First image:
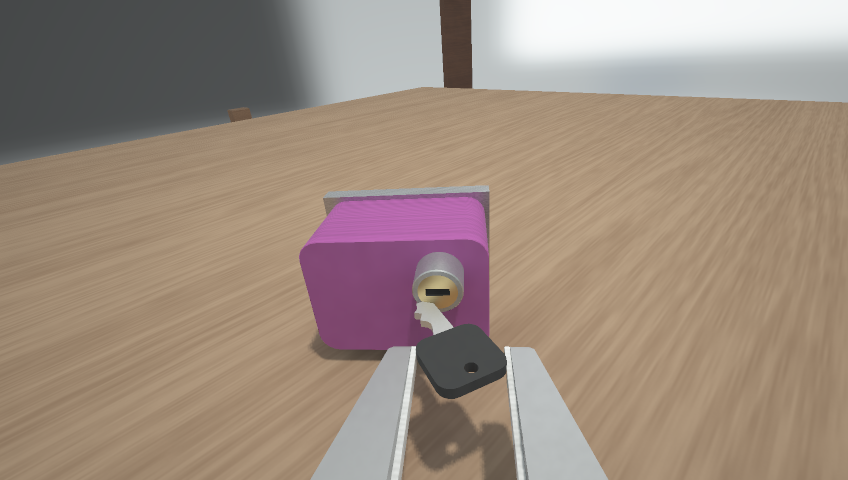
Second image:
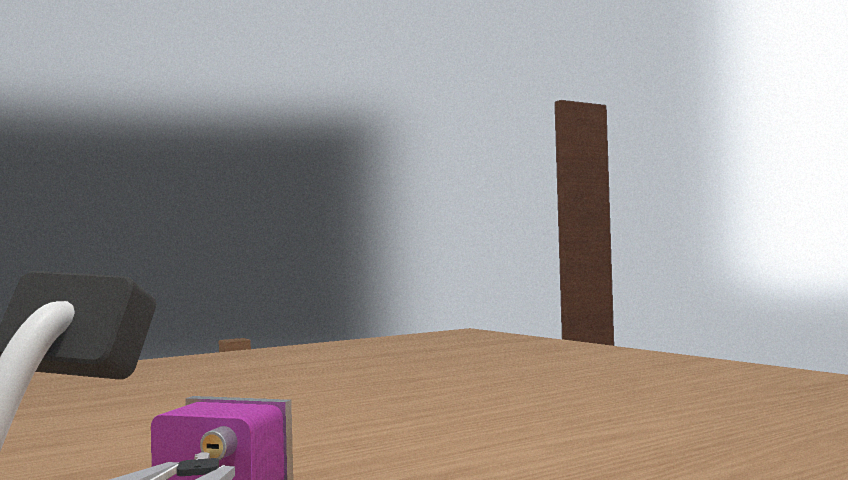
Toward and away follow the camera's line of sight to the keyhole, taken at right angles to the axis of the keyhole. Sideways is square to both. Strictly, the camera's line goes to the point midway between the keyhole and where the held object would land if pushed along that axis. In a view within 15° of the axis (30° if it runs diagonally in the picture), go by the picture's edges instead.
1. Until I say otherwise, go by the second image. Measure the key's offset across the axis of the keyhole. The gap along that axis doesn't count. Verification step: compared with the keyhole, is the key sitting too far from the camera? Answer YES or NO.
YES

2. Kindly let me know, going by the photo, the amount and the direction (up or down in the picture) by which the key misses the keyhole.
Down, 2.0 mm

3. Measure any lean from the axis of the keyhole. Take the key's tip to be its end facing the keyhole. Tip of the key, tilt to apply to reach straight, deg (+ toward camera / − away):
28°
